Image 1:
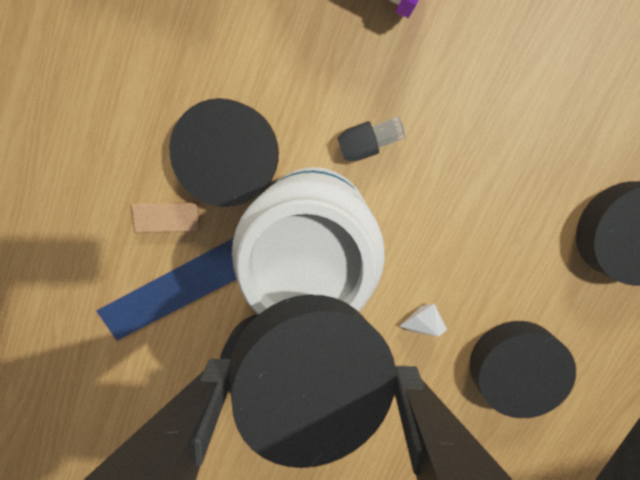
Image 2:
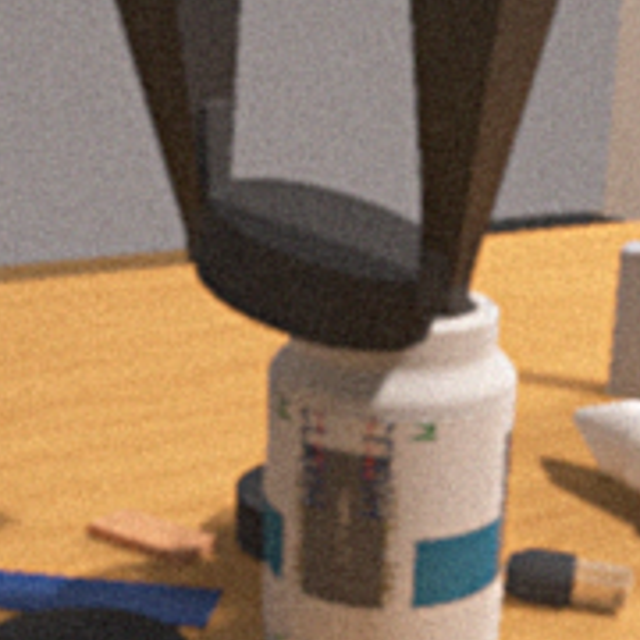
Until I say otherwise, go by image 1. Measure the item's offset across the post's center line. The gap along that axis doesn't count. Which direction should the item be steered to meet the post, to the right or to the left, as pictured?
It should be steered to the left.

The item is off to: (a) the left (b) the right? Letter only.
b

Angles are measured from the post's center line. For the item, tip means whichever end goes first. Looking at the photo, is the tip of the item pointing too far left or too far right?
It's pointing too far left.

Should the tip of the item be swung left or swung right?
It should be swung right.

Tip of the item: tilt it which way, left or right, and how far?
15.7° to the right

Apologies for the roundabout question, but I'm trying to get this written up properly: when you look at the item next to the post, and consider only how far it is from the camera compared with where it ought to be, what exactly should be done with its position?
Move it closer to the camera

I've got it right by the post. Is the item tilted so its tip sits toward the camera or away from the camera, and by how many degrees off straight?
Tip away from the camera, 4.4°

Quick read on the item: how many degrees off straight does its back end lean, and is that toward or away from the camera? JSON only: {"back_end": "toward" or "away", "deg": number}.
{"back_end": "toward", "deg": 4.4}
